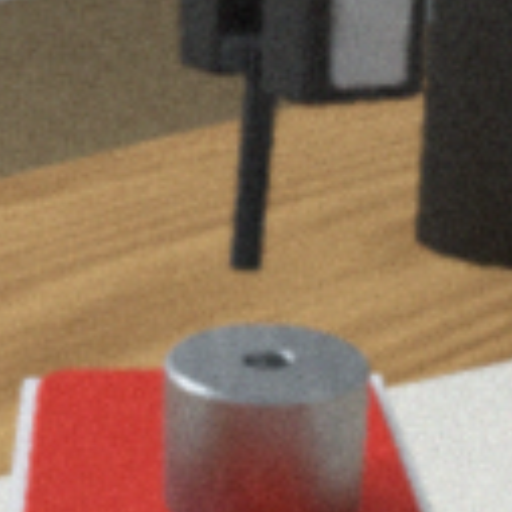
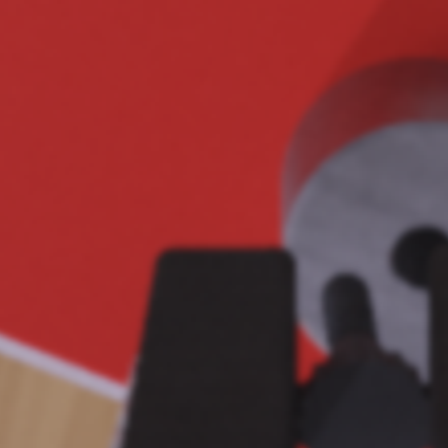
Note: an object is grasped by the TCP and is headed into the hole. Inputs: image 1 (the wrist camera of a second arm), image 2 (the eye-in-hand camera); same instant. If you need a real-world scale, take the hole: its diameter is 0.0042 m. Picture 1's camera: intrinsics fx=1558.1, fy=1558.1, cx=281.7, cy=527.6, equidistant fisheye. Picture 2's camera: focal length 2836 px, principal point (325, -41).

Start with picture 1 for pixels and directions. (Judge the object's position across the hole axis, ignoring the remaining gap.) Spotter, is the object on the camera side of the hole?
No
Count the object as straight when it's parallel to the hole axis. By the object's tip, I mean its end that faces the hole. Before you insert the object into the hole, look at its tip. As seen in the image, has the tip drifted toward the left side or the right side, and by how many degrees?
The left side, 3 degrees
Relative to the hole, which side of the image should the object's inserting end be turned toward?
Right
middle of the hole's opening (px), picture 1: (267, 358)
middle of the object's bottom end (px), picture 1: (245, 267)
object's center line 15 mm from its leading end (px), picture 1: (260, 98)
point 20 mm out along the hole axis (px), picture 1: (275, 130)
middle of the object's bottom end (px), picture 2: (345, 295)
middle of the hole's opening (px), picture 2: (426, 259)
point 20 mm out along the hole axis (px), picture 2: (446, 397)
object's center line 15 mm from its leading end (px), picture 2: (360, 389)
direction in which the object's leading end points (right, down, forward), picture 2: [-0.05, -0.22, 0.97]
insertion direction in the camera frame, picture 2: [-0.02, -0.27, 0.96]
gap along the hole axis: 7 mm
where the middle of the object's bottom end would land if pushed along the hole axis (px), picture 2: (342, 253)
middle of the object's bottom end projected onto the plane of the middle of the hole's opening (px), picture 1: (243, 338)
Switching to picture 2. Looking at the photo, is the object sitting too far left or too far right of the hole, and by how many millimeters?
Too far left, 5 mm
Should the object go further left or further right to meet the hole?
right
